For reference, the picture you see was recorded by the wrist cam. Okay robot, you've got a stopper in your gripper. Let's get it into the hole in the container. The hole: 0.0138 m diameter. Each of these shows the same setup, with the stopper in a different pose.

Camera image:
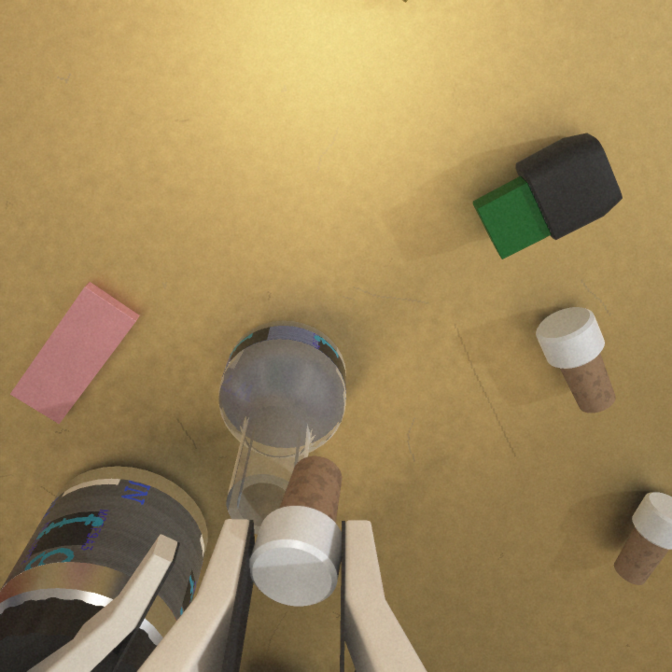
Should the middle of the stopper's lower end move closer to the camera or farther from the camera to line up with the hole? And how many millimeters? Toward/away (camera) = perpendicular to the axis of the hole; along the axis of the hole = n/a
12.6 mm farther

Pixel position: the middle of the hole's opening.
[264, 505]

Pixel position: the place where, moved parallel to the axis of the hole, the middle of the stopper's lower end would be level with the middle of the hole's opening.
[317, 469]

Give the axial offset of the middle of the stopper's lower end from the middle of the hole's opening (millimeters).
2.7

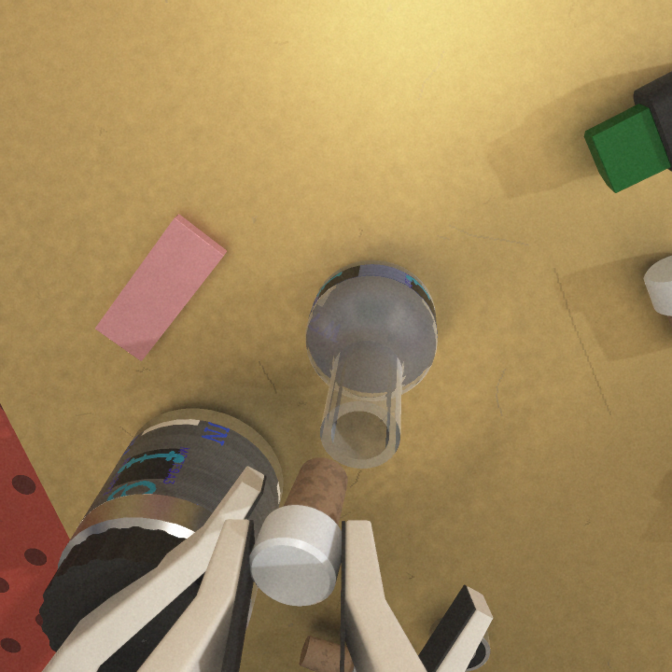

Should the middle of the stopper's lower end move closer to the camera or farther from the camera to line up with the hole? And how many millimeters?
9.7 mm closer

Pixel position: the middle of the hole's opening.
[360, 435]

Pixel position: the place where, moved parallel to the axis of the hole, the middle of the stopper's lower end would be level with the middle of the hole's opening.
[326, 464]

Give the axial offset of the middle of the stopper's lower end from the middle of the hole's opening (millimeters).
5.4

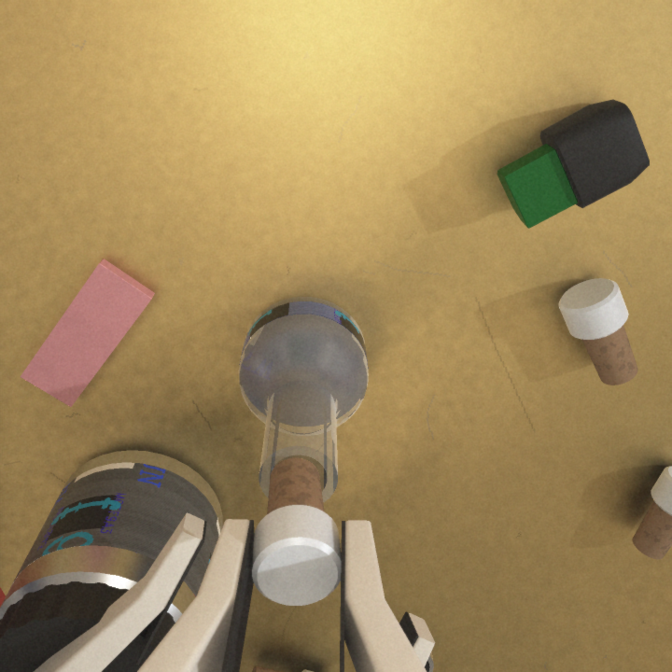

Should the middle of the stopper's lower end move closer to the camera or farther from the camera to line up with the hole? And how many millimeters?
1.8 mm farther

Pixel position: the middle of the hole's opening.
[298, 478]

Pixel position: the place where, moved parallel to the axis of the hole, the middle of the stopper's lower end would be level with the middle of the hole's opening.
[295, 472]

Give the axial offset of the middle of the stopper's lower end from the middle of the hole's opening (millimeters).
2.2
